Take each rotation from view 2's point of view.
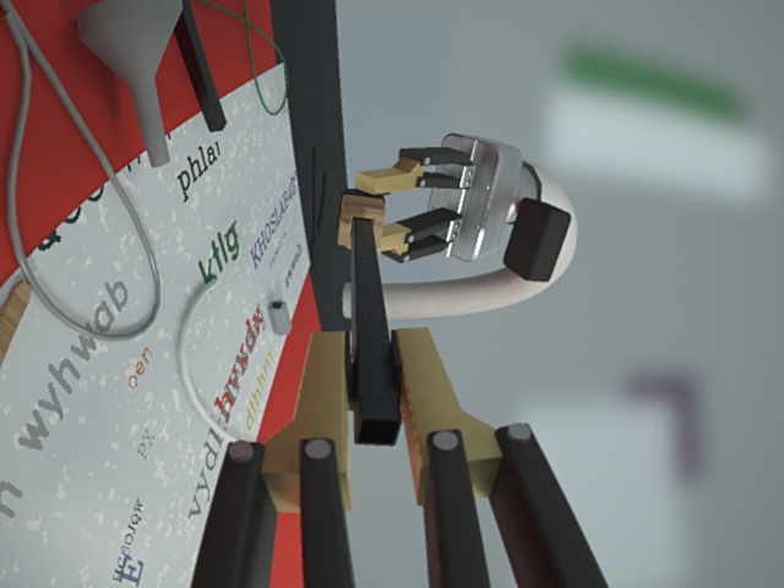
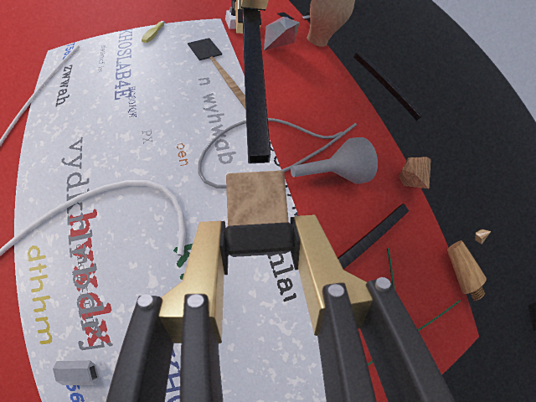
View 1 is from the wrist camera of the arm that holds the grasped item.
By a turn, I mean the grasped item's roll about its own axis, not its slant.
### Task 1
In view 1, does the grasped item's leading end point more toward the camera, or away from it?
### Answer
Away
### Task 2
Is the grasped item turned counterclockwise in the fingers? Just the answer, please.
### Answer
Yes
